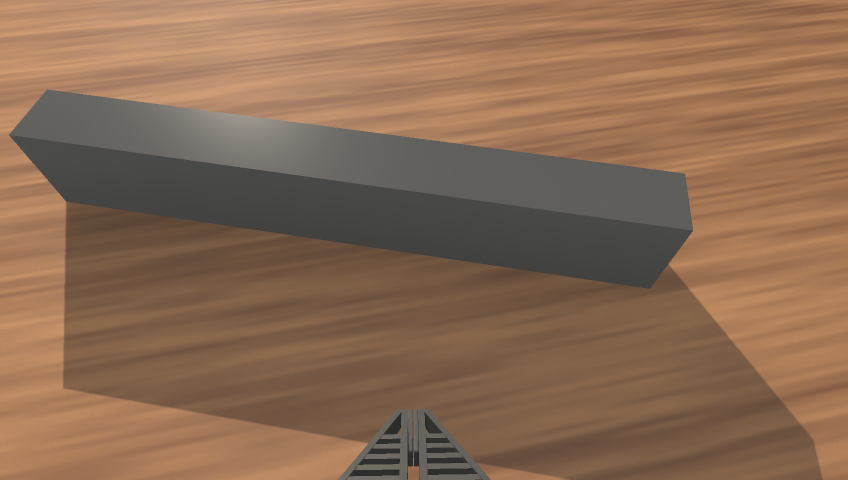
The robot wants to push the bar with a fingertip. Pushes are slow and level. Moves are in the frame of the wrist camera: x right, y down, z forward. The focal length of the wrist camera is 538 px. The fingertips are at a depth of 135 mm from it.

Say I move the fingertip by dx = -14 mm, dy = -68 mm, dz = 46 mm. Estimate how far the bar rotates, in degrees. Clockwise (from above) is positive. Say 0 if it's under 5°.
-14

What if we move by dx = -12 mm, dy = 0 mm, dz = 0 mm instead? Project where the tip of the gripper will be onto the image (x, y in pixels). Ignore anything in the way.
(365, 416)

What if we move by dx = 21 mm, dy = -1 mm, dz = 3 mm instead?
(494, 409)

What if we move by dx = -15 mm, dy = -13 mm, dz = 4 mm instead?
(354, 360)

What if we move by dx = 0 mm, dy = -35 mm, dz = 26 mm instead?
(414, 269)
